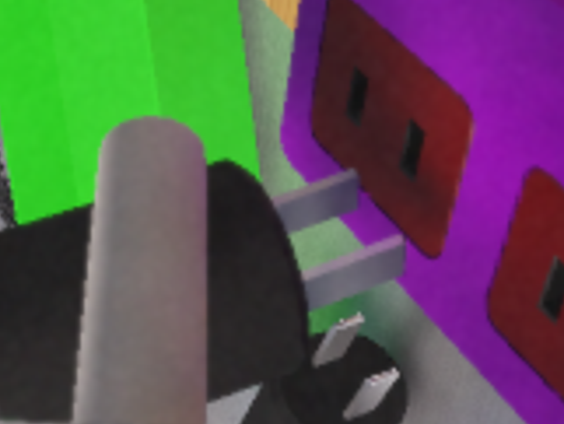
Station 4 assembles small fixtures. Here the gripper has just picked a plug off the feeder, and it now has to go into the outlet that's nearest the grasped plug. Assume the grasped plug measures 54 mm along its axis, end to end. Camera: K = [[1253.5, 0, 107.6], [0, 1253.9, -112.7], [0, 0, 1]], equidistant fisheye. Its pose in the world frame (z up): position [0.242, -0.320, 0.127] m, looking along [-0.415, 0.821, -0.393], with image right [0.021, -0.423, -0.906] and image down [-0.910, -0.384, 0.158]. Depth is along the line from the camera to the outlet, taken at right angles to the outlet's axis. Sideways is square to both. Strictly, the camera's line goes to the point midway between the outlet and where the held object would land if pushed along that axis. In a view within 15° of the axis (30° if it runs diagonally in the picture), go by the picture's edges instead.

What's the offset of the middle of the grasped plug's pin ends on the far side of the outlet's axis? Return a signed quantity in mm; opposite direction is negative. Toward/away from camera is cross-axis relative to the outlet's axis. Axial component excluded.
-3.6

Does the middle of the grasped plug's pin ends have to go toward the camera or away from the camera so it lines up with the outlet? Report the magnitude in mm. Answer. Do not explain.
away, 3.6 mm

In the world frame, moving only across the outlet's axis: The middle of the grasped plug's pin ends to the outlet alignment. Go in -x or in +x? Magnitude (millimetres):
+x, 5.9 mm

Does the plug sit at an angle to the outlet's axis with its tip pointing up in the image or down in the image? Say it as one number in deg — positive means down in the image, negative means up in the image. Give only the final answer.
-2

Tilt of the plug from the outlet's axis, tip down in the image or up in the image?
up

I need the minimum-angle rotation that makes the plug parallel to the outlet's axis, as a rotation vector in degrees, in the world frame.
[7, 10, 0]

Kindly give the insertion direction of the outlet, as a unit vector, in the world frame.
[0.00, 0.00, -1.00]

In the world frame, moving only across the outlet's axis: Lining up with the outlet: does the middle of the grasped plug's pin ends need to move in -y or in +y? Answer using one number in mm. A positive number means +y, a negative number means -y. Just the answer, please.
10.9

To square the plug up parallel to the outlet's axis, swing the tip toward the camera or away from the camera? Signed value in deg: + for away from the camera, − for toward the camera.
12

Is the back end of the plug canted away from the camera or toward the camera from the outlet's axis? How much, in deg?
away, 12 deg

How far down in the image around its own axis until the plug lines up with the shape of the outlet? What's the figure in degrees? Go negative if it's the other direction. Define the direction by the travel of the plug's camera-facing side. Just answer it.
-1
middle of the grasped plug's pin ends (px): (380, 220)
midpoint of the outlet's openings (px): (383, 123)
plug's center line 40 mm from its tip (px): (78, 326)
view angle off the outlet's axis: 57 deg
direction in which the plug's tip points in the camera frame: [0.94, -0.26, 0.21]
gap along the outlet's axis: 7.2 mm
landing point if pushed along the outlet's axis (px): (425, 203)
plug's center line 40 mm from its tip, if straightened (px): (89, 315)
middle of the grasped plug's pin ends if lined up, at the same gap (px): (338, 137)
